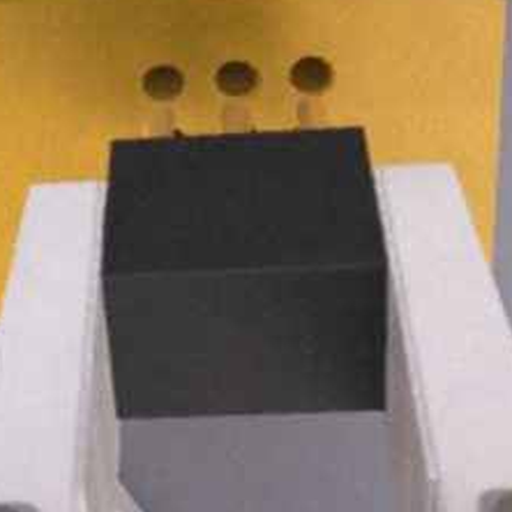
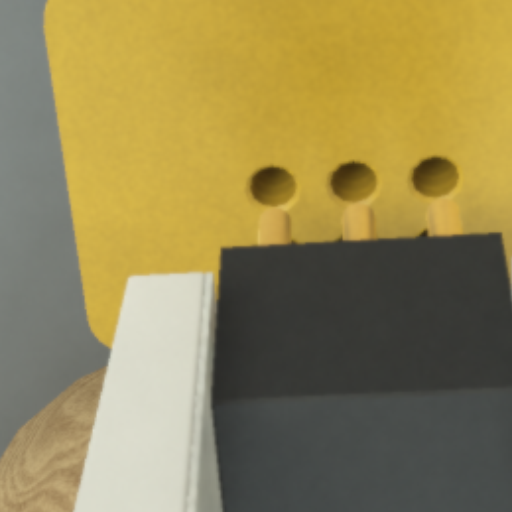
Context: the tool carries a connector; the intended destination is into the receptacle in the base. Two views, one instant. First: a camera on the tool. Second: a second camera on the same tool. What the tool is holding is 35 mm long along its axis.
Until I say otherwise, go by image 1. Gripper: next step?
It's lined up and straight, so push it straight in.
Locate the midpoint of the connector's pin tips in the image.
(236, 145)
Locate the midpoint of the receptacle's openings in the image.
(237, 112)
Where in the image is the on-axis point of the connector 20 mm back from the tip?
(241, 253)
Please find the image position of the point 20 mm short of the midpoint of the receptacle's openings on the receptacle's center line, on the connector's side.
(242, 212)
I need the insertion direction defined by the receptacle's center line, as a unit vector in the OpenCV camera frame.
[0.07, -0.56, 0.82]
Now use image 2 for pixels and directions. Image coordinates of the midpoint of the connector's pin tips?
(360, 252)
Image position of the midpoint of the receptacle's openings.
(355, 219)
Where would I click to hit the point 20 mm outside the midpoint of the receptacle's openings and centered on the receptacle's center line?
(361, 333)
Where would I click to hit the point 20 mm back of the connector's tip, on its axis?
(366, 373)
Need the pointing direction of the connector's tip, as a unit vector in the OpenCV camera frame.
[0.07, -0.56, 0.83]
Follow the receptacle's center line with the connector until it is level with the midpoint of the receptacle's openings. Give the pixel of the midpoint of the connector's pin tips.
(358, 217)
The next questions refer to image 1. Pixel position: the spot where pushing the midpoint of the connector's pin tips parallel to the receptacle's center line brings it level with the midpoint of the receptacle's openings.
(235, 114)
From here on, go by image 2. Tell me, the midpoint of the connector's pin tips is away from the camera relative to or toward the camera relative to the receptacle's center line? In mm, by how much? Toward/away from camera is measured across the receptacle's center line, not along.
Toward, 0.2 mm
